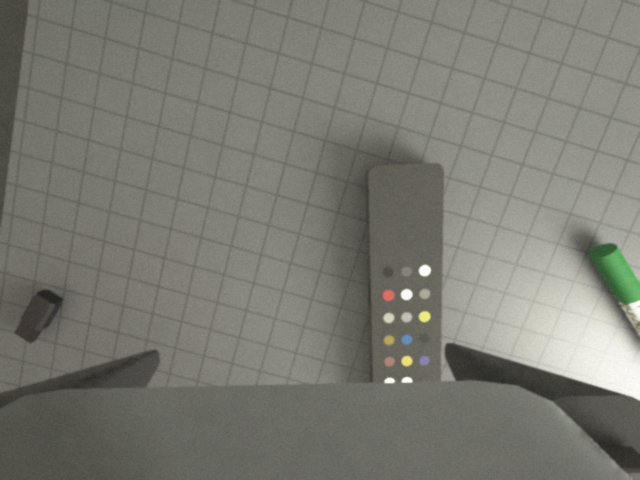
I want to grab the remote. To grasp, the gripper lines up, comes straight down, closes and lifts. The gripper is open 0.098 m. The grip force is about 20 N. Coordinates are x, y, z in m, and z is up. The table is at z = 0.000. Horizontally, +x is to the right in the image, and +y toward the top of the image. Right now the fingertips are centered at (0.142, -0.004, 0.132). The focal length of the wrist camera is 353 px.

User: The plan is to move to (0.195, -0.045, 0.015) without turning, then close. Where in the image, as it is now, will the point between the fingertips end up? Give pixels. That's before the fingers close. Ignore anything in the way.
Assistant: (390, 324)

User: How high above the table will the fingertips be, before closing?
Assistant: 0.015 m

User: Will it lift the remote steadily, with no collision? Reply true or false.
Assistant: true

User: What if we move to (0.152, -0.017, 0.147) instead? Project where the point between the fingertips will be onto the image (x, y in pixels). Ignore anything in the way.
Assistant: (329, 418)

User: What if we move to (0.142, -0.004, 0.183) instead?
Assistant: (284, 477)

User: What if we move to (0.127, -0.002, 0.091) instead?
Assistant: (273, 305)

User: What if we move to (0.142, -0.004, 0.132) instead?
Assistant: (301, 353)

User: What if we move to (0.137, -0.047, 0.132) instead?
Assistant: (289, 462)

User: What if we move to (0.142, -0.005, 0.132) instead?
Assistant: (301, 358)

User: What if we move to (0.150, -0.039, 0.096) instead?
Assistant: (324, 385)

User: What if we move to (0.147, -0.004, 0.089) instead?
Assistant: (317, 307)
